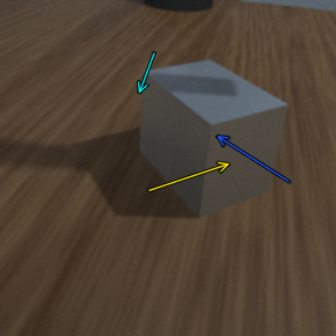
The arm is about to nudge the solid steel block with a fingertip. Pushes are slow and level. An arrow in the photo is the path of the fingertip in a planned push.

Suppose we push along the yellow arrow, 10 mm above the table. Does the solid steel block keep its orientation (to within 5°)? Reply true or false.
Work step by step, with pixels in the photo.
The push goes from (148, 190) to (228, 164).
In the photo, it goes mostly right.
The center of mass is at (205, 130). Projected to the push's height, it's at (202, 152).
The push's line passes below the center of mass.
Pushing right, below the center of mass, turns it counterclockwise.
Answer: false
